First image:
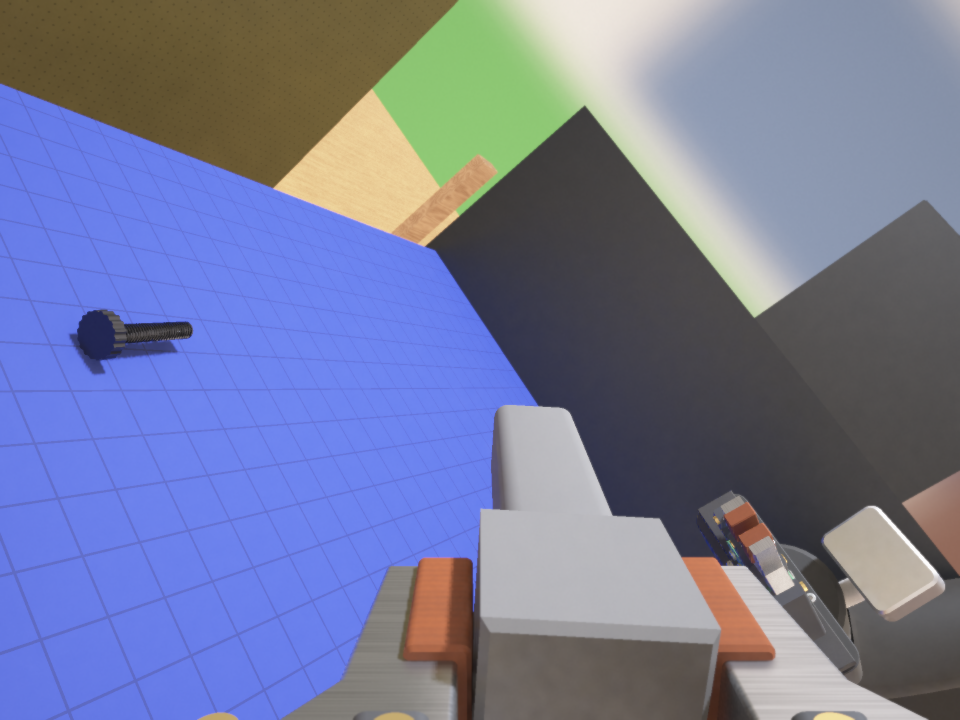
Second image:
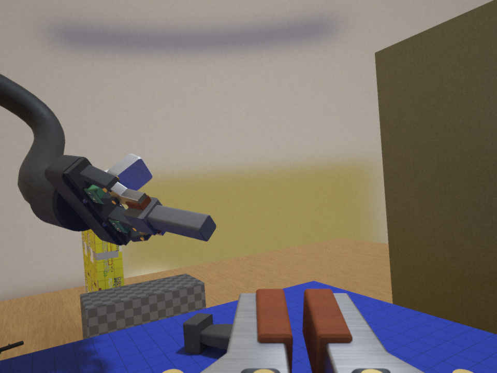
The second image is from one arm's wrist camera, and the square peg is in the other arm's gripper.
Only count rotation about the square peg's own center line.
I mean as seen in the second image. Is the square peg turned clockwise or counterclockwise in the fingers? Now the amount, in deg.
Counterclockwise, 3°

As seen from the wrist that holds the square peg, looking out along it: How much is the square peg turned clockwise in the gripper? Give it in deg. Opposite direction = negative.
+3

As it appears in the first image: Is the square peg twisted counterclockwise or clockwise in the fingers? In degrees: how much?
Clockwise, 3°

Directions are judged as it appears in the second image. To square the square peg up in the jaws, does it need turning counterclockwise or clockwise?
Clockwise
